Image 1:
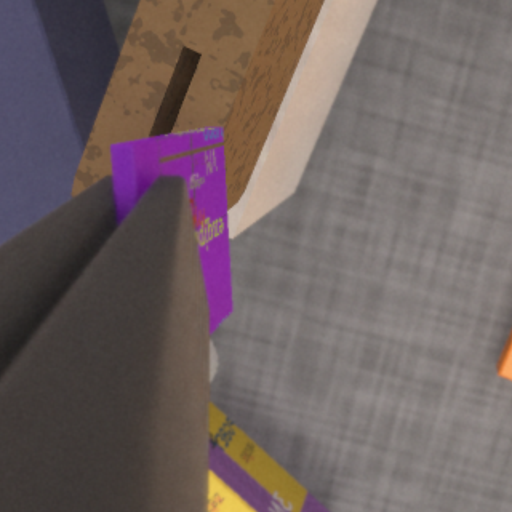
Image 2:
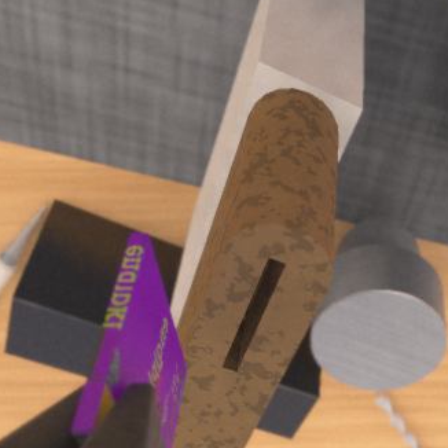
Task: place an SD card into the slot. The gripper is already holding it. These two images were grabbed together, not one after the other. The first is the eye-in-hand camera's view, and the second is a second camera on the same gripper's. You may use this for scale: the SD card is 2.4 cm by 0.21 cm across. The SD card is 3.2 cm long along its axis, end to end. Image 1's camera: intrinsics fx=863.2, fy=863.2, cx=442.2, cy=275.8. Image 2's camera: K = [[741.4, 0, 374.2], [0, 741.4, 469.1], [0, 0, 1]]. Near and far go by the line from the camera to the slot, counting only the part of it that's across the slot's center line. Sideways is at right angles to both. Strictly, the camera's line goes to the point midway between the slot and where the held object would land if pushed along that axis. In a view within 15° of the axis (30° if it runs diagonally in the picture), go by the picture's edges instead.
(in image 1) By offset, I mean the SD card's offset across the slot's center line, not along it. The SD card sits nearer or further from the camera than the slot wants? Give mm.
Nearer, 5.7 mm.
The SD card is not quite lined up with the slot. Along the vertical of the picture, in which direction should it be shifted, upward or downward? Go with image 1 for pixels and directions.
Upward
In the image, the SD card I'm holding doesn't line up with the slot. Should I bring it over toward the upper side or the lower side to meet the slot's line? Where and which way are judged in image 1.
upper
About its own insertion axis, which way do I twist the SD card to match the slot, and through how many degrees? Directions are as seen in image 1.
Clockwise, through 25 degrees.
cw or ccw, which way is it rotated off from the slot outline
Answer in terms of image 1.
ccw
